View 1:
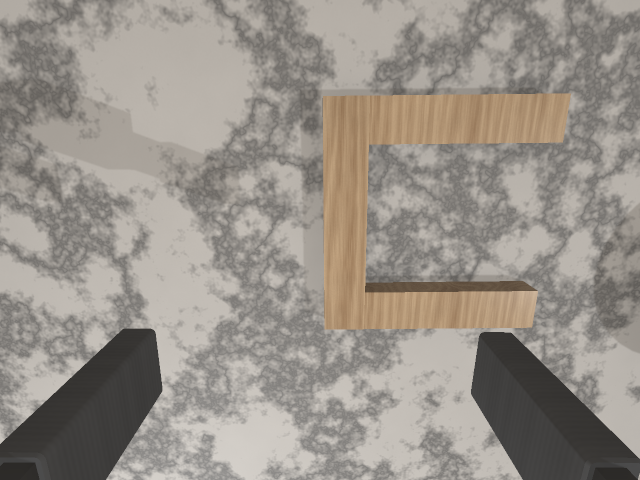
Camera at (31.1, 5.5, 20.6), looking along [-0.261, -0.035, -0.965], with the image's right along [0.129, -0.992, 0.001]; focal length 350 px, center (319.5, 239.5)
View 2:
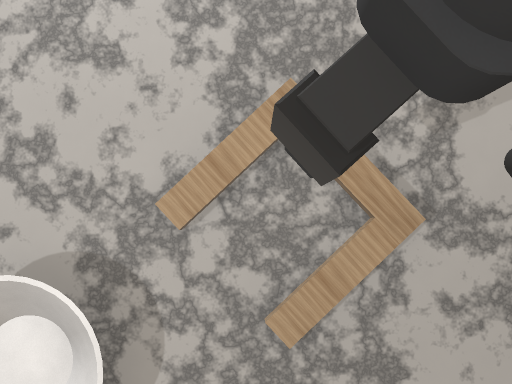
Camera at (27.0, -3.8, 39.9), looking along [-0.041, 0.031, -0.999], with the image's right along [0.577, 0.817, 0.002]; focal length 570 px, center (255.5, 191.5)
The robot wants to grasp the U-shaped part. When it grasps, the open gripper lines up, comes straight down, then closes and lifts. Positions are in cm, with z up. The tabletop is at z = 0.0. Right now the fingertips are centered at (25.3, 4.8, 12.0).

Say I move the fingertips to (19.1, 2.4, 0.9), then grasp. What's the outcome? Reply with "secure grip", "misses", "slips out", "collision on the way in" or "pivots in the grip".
misses

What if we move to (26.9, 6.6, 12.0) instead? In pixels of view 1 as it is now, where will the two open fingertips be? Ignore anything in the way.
(92, 300) and (423, 304)

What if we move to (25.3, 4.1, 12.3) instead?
(184, 369) and (504, 372)

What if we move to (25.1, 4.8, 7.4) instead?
(210, 295) and (425, 298)

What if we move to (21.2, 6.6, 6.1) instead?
(176, 355) and (363, 357)

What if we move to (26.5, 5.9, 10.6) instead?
(144, 295) and (429, 298)

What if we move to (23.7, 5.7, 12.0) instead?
(128, 405) and (430, 407)
